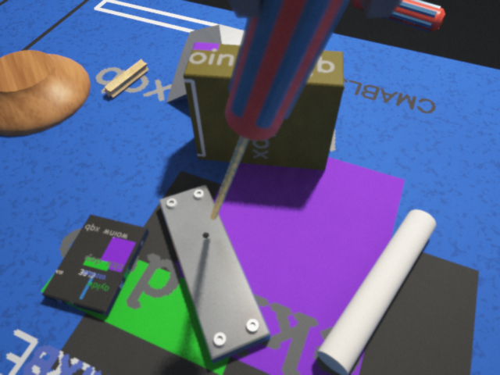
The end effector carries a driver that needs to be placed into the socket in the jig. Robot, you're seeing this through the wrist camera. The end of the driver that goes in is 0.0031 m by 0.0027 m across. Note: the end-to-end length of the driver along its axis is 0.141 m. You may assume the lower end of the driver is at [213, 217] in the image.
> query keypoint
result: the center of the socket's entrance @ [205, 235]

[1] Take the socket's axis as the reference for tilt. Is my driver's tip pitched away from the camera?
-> Yes.
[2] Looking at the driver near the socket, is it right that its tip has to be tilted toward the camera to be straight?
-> Yes
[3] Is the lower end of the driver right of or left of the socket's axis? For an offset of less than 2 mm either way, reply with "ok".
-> right
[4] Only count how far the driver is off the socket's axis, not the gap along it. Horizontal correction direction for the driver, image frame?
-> left
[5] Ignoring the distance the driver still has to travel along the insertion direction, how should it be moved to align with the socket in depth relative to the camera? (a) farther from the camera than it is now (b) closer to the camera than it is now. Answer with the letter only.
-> b
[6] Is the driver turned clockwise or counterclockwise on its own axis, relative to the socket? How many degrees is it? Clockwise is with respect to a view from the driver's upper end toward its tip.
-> Hard to tell from this view: somewhere between 48° clockwise and 6° clockwise. I'd look again from closer, or from another side.
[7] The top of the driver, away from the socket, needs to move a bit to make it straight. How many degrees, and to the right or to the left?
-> 12° to the left
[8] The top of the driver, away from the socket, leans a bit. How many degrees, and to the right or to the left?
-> 12° to the right
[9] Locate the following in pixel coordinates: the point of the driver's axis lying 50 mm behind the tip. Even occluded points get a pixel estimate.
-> [235, 161]
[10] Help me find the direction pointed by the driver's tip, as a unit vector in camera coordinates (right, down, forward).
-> [-0.23, 0.45, 0.86]
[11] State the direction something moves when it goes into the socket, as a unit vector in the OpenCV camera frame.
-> [0.01, 0.59, 0.80]
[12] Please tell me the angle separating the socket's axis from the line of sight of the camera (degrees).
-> 30°
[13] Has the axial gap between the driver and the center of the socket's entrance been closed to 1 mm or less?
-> no
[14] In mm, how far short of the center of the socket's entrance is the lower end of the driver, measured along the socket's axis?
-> 11.4 mm
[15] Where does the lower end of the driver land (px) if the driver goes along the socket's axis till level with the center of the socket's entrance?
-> [215, 230]
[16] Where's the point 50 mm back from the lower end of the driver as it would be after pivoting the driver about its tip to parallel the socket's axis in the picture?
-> [200, 140]
